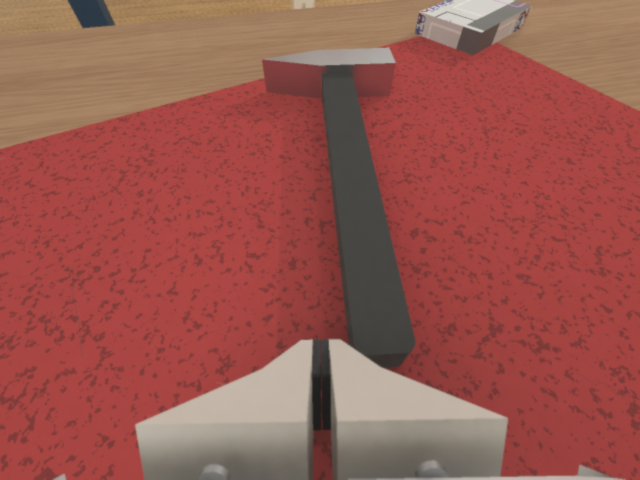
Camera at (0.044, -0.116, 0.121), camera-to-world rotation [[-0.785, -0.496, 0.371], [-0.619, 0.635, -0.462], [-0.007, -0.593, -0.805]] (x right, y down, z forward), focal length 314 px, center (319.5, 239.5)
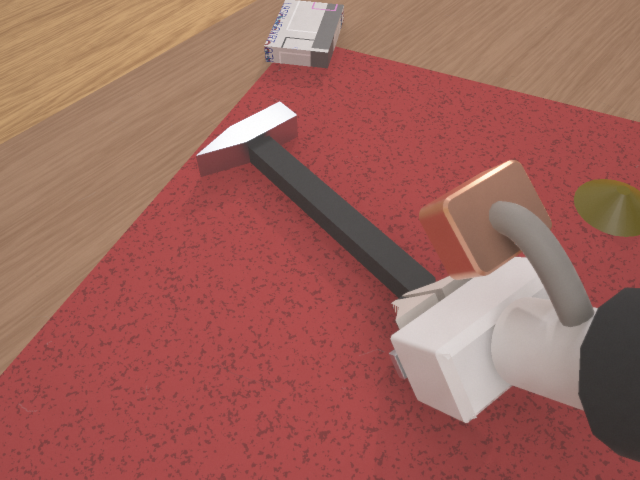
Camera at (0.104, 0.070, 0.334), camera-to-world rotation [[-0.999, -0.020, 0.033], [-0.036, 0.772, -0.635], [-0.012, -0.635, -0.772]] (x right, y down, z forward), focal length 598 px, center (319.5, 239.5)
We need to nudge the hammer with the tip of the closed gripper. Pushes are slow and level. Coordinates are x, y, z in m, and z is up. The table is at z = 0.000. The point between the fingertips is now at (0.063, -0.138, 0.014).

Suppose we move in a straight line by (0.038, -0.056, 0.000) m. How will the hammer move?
It slides along with almost no turn.

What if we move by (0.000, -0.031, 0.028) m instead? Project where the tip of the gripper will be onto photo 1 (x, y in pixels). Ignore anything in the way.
(383, 254)

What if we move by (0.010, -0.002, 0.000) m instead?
(303, 339)

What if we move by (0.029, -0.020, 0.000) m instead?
(293, 274)

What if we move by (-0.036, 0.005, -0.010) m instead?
(403, 459)
